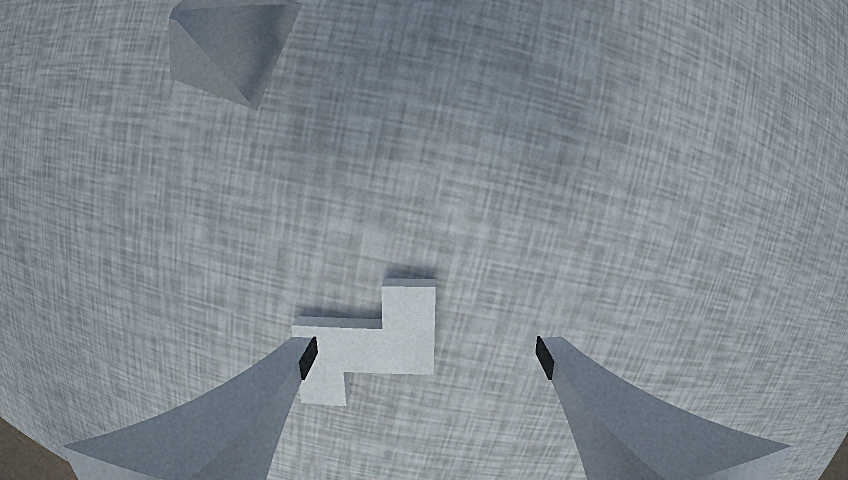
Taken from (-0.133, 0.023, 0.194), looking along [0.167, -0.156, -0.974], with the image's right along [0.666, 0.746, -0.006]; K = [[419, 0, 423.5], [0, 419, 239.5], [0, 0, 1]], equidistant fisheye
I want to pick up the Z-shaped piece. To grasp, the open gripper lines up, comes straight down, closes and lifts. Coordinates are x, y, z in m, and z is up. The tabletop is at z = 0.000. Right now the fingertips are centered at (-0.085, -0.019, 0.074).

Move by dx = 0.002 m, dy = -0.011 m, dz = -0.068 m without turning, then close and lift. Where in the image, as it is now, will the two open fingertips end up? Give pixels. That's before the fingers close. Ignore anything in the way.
(338, 296) and (486, 296)

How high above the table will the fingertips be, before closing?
0.006 m

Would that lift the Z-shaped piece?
Yes

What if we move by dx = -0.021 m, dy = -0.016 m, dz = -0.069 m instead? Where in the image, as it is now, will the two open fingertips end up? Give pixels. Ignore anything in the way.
(300, 268) and (449, 268)

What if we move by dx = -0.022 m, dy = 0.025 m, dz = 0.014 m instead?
(310, 261) and (572, 260)
